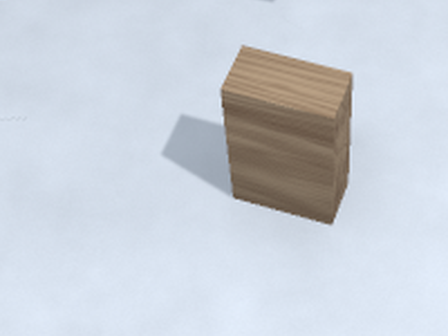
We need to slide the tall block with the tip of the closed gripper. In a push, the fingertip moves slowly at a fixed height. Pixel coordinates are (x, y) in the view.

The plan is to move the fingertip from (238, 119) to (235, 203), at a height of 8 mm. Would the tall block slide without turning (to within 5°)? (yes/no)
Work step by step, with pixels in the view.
In the view, it goes mostly down.
The center of mass is at (289, 139). Projected to the push's height, it's at (290, 179).
The push's line passes left of the center of mass.
Pushing down, left of the center of mass, turns it counterclockwise.
Answer: no
